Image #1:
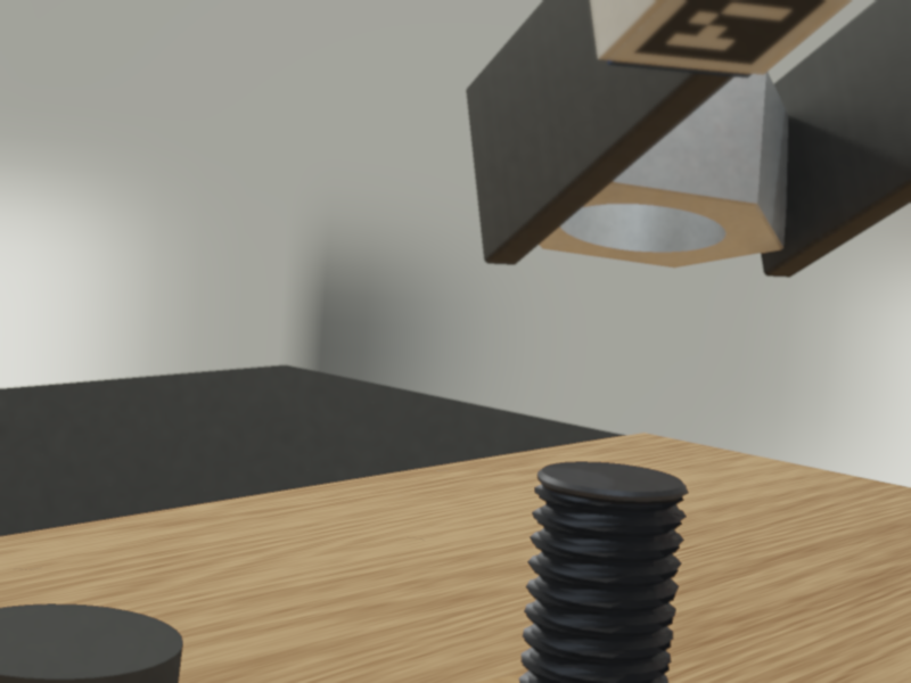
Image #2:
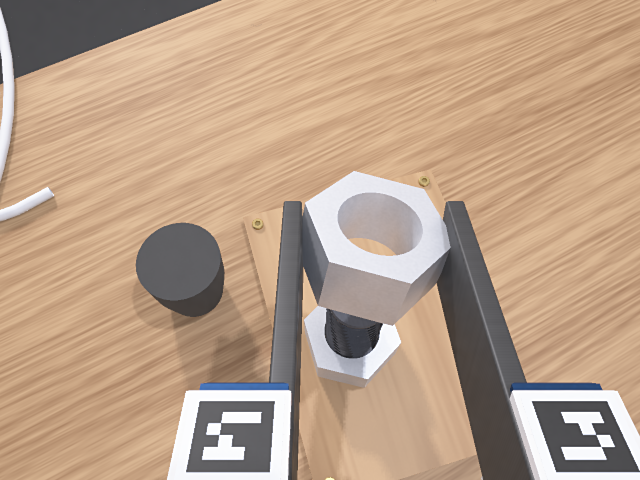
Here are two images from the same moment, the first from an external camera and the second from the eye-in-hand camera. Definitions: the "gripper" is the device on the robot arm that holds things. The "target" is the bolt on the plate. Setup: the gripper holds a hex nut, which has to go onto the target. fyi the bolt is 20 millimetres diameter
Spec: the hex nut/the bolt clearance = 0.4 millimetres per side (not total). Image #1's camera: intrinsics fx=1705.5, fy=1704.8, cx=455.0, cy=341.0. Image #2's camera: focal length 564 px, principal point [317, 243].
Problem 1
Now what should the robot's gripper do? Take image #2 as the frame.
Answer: Swing the hex nut's top 5° left and 18° toward the camera, pivoting on its bottom. Move the hex nut 3 mm away from the camera. Then guide it straight on.
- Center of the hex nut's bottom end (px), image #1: [641, 229]
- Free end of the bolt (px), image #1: [612, 475]
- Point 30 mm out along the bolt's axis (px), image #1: [633, 242]
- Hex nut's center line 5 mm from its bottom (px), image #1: [644, 190]
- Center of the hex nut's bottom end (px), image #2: [365, 267]
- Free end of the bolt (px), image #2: [358, 298]
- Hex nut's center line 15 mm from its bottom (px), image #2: [378, 228]
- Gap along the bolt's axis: 32 mm
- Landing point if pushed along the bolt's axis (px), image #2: [357, 306]
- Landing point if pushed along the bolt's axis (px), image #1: [619, 480]
